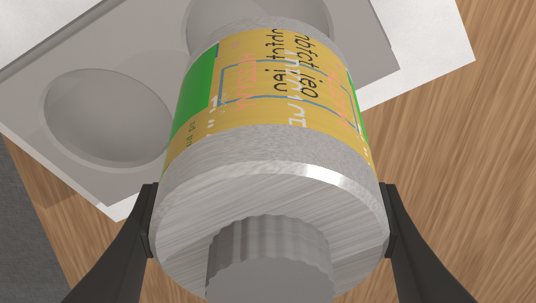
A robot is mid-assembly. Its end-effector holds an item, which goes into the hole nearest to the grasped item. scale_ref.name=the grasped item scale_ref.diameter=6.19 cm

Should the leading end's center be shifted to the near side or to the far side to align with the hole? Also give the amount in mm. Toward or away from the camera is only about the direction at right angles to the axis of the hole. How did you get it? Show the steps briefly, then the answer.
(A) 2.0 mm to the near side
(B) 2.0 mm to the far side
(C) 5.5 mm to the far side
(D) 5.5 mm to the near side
Leading end at (267, 90), hole at (257, 43)
Gap along the axis ≈ 39.4 mm
Pushed straight in, it lands at (267, 39)
Its miss has a component of 4.1 px to the near side
Scale that way ≈ 2.07 px/mm
Offset = 4.1 / 2.07 = 2.0 mm
Answer: B
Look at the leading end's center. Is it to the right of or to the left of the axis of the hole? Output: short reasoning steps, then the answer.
Leading end at (267, 90), hole at (257, 43)
Gap along the axis ≈ 39.4 mm
Pushed straight in, it lands at (267, 39)
Its miss has a component of 9.3 px right
Scale that way ≈ 2.29 px/mm
Offset = 9.3 / 2.29 = 4.1 mm
Answer: right
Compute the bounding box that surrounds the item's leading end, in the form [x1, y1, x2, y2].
[189, 19, 345, 148]
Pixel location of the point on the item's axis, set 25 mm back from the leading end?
(267, 133)
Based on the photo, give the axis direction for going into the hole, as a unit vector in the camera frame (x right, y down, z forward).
[0.00, -0.67, 0.75]
